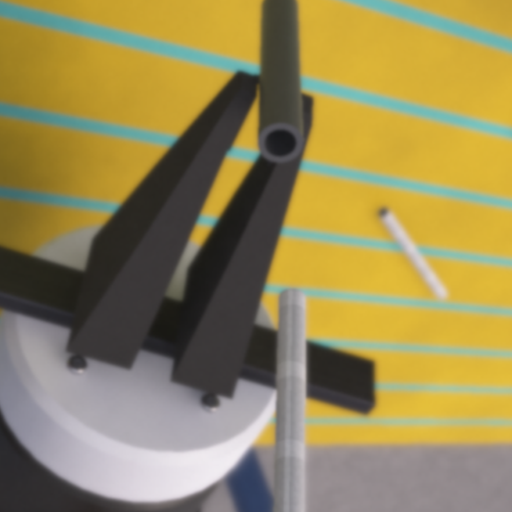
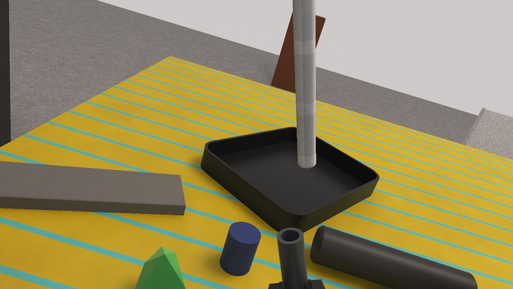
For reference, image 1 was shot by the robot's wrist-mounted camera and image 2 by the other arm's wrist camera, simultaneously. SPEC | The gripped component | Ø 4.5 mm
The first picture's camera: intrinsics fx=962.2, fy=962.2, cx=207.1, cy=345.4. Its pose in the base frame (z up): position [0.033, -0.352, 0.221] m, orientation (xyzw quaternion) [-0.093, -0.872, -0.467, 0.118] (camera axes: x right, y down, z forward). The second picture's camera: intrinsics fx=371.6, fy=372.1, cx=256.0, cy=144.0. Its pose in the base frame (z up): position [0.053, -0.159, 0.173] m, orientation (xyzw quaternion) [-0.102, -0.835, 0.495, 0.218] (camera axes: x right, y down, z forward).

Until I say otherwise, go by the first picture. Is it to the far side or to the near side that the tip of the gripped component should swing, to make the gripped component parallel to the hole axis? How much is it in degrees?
far side, 9°

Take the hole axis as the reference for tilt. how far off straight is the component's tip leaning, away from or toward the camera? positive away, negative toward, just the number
-9°

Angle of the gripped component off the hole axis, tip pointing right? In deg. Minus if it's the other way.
1

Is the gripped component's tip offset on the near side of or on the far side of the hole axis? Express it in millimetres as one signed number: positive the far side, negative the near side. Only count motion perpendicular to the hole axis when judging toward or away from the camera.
11.1
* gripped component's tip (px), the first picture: (292, 296)
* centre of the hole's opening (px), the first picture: (280, 143)
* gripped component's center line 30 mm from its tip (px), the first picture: (289, 458)
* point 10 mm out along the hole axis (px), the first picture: (280, 176)
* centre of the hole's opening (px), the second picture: (290, 235)
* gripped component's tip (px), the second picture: (306, 163)
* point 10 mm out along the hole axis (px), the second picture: (286, 207)
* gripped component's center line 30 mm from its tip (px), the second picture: (304, 42)
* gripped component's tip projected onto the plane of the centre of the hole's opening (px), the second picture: (314, 254)
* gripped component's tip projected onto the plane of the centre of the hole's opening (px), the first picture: (290, 194)

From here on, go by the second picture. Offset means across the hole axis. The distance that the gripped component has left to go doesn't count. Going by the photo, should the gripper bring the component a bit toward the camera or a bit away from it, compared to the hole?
A bit away from the camera, 9.2 mm.

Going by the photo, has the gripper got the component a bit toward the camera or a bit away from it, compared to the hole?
A bit toward the camera, 9.2 mm.
